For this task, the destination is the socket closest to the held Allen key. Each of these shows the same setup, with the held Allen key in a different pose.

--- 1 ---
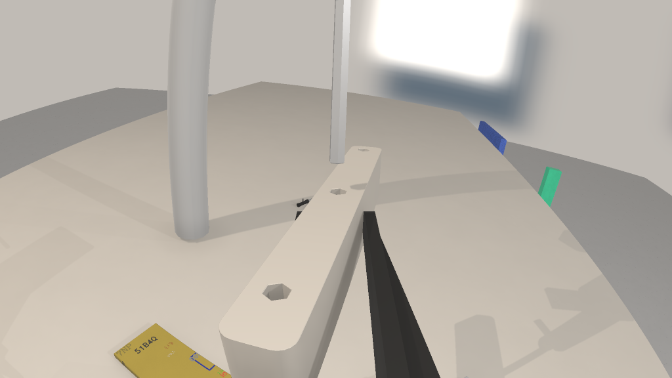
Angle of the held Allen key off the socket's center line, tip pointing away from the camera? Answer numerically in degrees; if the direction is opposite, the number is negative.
-3
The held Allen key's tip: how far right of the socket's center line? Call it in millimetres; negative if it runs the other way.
-1
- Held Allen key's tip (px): [336, 162]
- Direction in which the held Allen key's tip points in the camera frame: [-0.04, 0.95, 0.32]

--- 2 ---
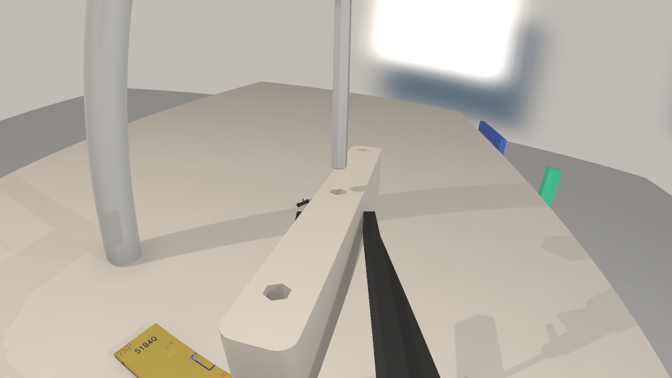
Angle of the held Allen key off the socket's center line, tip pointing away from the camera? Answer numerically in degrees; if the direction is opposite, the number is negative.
0
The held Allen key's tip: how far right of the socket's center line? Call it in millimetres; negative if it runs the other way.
0
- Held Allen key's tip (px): [339, 167]
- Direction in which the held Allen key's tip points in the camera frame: [-0.02, 0.93, 0.37]

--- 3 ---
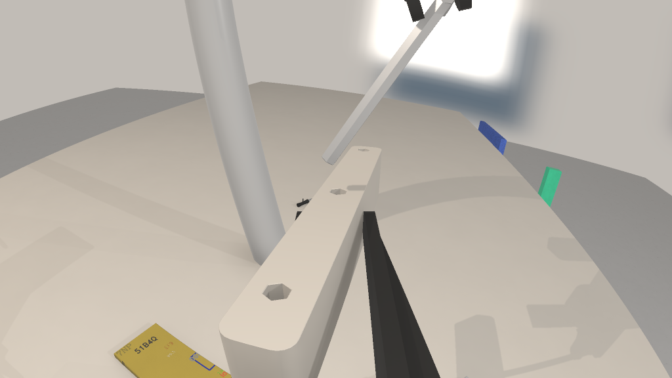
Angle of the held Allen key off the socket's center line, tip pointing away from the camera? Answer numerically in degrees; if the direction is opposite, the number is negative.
6
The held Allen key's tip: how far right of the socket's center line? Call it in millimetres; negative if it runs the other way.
-4
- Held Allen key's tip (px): [327, 160]
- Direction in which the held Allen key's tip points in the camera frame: [-0.55, 0.74, 0.39]

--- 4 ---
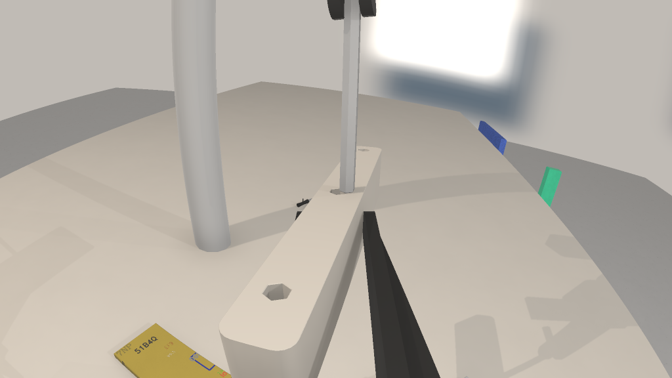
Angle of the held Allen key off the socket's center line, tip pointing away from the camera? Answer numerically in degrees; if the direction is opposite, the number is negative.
0
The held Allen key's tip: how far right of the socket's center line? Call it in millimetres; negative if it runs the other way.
3
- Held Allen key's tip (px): [347, 190]
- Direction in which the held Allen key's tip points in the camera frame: [-0.02, 0.93, 0.37]

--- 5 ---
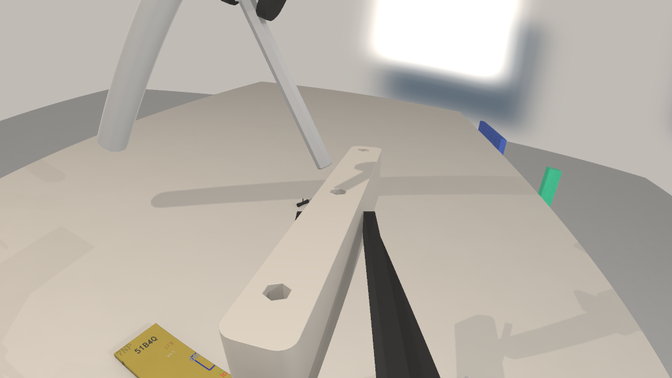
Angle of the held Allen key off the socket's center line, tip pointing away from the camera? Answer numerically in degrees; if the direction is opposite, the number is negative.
-6
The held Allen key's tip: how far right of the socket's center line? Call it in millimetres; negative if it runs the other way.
-5
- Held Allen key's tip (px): [325, 166]
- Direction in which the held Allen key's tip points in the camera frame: [0.41, 0.88, 0.25]

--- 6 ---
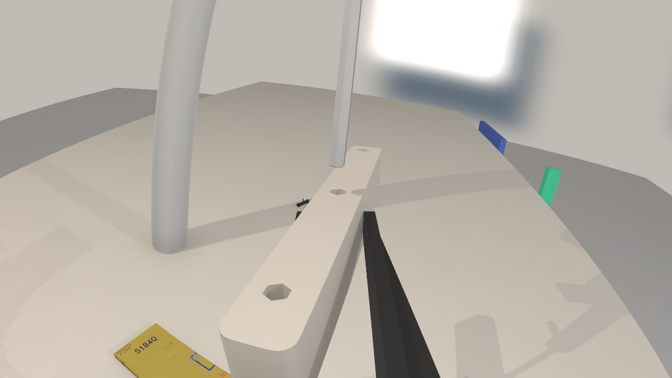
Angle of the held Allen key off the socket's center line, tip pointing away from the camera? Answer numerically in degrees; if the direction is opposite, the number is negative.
-5
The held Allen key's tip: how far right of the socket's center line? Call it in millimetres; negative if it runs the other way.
-1
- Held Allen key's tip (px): [336, 166]
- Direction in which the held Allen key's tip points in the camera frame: [-0.10, 0.95, 0.29]

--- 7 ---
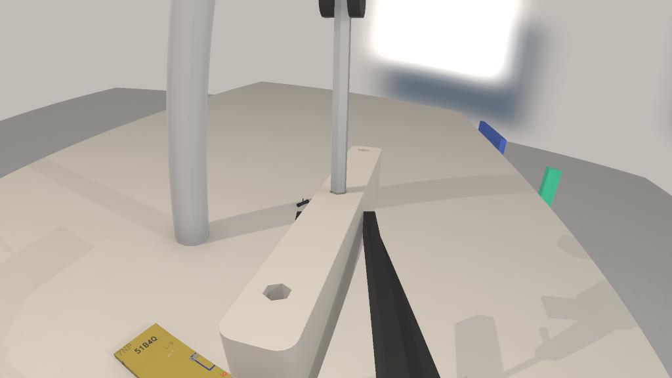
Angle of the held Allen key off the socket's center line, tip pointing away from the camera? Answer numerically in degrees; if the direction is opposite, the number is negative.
0
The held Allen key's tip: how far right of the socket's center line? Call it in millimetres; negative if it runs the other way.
0
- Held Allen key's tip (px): [338, 190]
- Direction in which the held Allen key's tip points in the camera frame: [-0.02, 0.93, 0.37]

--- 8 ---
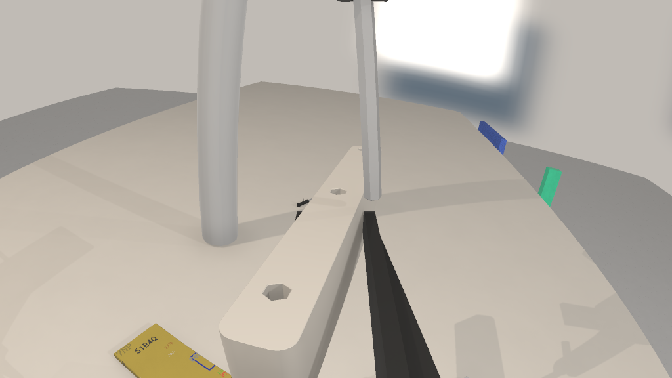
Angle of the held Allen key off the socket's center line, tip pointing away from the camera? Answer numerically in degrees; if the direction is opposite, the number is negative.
3
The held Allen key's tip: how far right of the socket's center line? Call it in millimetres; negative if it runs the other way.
13
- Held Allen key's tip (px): [372, 197]
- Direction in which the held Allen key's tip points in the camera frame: [0.07, 0.91, 0.41]
